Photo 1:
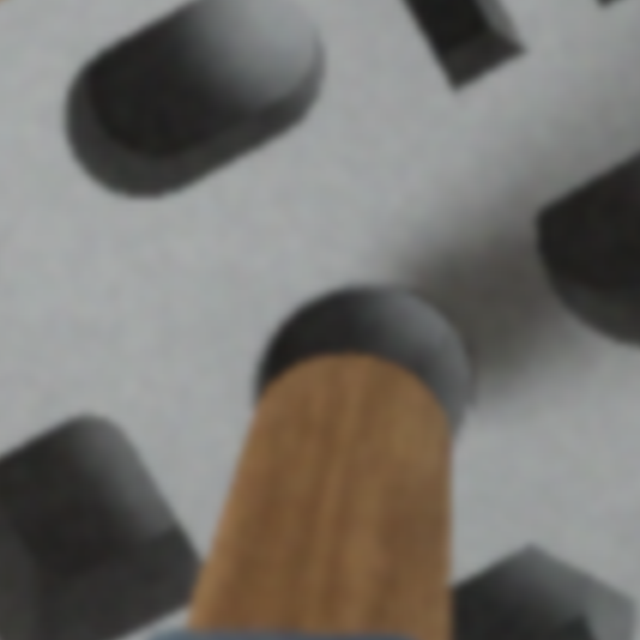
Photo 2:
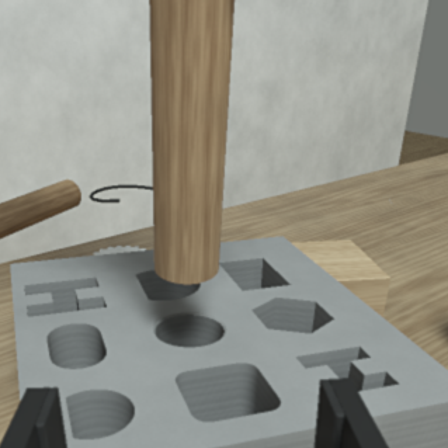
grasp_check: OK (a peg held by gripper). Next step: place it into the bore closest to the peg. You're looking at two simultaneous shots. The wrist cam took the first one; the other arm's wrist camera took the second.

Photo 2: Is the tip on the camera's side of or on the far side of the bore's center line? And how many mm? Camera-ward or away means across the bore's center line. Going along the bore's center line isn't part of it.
camera's side, 3.4 mm

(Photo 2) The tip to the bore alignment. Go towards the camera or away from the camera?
away

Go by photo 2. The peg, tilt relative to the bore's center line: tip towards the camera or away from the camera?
away

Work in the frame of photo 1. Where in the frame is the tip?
(348, 451)

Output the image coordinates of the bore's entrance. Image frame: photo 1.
(364, 390)

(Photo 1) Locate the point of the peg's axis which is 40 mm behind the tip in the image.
(326, 587)

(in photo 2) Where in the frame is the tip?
(186, 267)

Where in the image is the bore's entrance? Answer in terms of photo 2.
(189, 328)

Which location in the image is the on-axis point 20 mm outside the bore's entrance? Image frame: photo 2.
(189, 284)

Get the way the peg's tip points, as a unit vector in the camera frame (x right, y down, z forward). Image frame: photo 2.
[-0.04, 0.78, 0.63]

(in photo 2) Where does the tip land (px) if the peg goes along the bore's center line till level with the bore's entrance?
(187, 332)

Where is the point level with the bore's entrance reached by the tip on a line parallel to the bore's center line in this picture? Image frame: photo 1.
(337, 388)
